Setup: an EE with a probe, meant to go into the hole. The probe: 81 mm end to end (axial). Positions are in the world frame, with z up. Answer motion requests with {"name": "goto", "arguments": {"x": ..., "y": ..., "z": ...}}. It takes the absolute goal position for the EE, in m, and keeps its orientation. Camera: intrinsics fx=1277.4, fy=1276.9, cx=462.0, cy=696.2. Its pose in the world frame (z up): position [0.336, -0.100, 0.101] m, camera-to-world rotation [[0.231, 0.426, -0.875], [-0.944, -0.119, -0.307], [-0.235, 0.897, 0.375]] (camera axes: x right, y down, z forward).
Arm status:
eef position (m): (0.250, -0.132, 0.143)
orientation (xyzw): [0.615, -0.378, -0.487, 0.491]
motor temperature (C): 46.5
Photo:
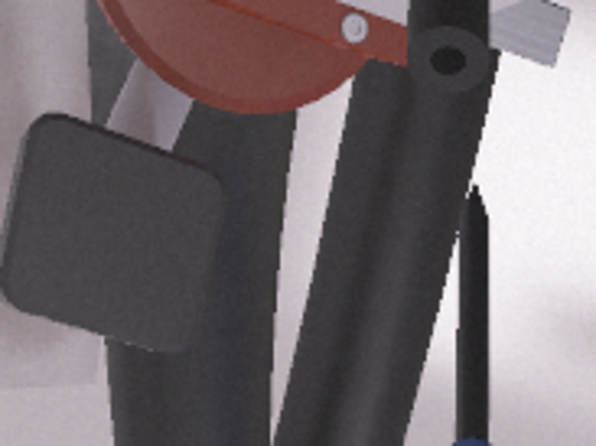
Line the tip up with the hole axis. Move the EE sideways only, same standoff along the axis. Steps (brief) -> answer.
Now at (0.250, -0.132, 0.143)
Move by (0.001, 0.004, -0.001)
x: 0.250 + 0.001 = 0.251
y: -0.132 + 0.004 = -0.128
z: 0.143 - 0.001 = 0.142
Answer: {"name": "goto", "arguments": {"x": 0.251, "y": -0.128, "z": 0.142}}
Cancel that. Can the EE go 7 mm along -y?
{"name": "goto", "arguments": {"x": 0.250, "y": -0.139, "z": 0.143}}
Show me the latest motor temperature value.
46.5 C
